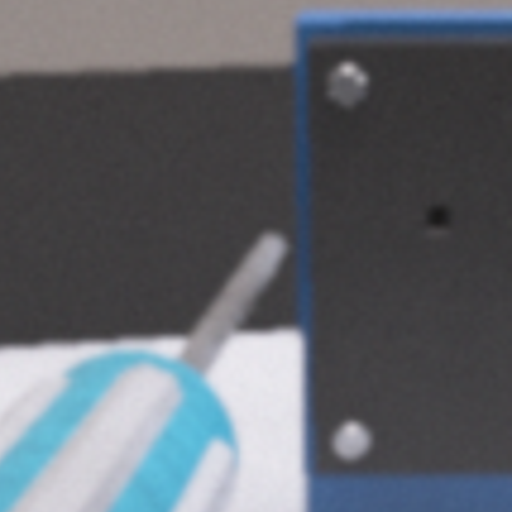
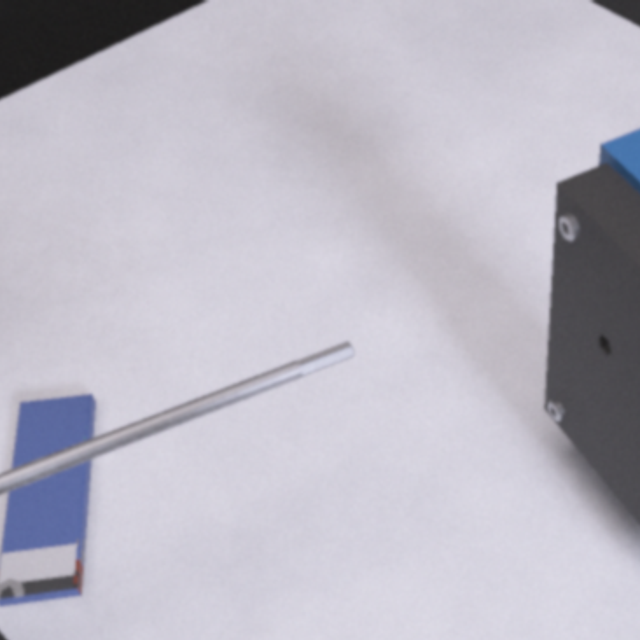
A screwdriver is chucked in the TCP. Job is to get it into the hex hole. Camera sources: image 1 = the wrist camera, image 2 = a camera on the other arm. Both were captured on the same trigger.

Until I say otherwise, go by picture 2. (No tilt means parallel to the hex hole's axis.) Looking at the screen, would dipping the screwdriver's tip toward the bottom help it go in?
No
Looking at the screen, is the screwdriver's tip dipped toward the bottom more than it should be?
Yes
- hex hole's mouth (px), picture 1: [438, 219]
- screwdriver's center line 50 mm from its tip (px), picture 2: [66, 458]
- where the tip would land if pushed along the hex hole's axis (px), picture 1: [298, 187]
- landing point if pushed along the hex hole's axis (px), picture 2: [547, 263]
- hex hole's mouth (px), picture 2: [604, 344]
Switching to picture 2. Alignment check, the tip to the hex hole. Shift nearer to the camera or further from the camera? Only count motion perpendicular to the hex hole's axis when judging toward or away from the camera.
nearer
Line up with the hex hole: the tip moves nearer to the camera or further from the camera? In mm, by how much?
nearer, 8 mm
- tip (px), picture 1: [272, 246]
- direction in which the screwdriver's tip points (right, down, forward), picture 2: [0.86, -0.40, 0.32]
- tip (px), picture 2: [351, 348]
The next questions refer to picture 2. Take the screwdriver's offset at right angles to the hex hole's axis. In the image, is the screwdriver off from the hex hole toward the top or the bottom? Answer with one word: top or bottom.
top
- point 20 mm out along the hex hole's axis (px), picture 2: [511, 388]
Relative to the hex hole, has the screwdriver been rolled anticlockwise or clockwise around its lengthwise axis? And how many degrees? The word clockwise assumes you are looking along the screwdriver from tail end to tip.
Can't tell exactly from this view: somewhere between 30 degrees clockwise and 15 degrees anticlockwise. I'd look again from closer, or from another side.
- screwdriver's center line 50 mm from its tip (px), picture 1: [207, 342]
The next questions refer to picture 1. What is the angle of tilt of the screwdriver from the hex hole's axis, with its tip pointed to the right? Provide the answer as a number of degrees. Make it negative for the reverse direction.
2
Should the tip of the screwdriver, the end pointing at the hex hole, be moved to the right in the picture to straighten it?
No
